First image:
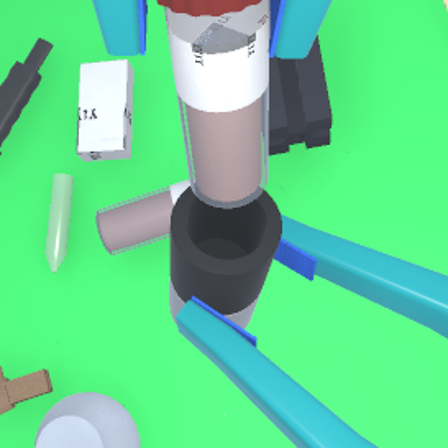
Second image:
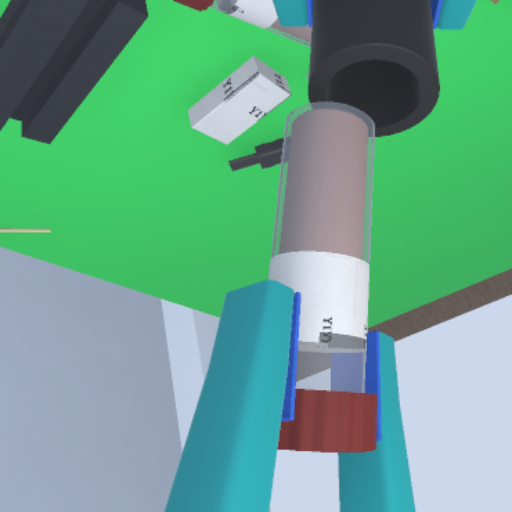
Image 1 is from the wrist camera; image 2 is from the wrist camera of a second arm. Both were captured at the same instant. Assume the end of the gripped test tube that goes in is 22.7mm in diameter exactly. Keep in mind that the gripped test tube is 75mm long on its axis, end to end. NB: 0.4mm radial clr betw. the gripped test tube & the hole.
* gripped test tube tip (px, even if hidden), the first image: [228, 179]
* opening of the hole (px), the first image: [226, 222]
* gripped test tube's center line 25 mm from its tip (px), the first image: [224, 115]
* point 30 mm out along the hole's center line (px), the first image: [237, 164]
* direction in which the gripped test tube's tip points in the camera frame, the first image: [0.13, 0.54, 0.83]
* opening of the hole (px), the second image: [373, 96]
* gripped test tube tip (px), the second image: [330, 123]
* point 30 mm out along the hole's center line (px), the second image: [376, 199]
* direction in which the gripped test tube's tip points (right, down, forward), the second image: [0.06, -0.94, 0.35]
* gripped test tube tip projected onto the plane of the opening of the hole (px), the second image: [330, 115]
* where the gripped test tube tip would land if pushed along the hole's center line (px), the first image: [227, 184]

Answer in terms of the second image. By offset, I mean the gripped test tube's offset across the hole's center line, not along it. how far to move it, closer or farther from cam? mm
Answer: closer, 6.9 mm

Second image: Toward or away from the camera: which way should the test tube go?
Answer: Toward the camera

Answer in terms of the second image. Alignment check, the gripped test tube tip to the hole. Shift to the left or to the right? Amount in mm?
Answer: 10.7 mm right

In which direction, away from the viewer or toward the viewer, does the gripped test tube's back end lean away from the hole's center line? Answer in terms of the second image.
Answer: away

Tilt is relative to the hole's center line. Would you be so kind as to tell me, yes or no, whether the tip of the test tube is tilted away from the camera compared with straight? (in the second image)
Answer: No

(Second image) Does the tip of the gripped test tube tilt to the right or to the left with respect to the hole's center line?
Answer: right

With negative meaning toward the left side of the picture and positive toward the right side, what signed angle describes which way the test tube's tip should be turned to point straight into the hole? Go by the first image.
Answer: -9.0°

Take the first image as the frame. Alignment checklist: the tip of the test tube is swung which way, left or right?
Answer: right

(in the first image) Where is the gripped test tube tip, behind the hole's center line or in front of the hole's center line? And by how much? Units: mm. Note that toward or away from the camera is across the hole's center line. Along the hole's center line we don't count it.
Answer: 12.6 mm behind

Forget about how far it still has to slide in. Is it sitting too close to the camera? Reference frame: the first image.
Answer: No
